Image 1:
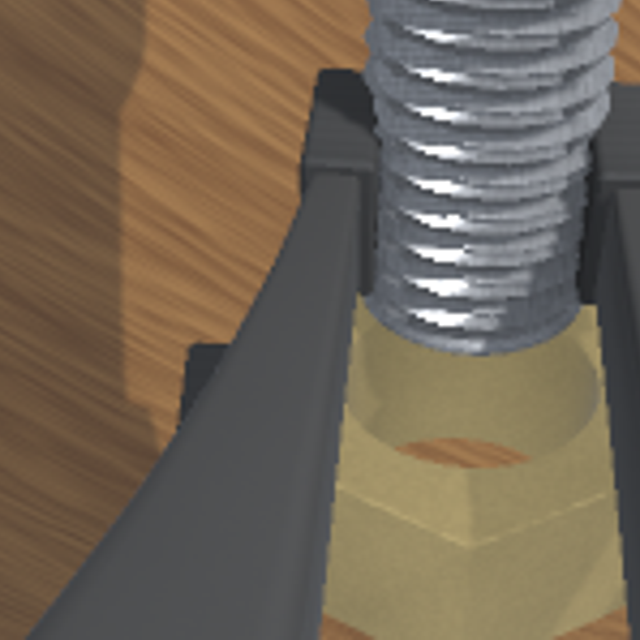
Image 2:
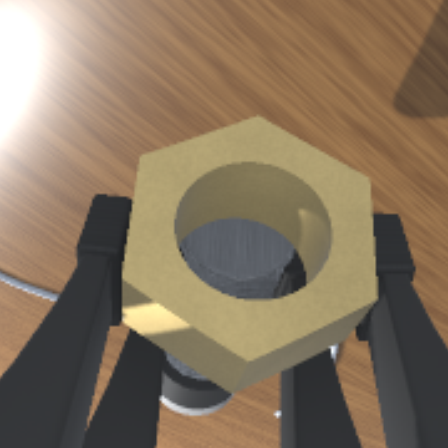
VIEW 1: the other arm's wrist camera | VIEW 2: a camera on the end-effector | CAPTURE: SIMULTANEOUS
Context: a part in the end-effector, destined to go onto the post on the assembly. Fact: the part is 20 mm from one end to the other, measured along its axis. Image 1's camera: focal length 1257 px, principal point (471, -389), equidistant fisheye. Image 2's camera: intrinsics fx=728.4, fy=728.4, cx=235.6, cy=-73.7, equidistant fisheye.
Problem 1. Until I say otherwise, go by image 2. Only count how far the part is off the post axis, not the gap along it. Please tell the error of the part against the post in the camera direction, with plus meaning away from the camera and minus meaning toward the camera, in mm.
-12.1 mm
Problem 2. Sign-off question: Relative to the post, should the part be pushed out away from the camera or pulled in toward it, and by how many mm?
Out away from the camera, 12.1 mm
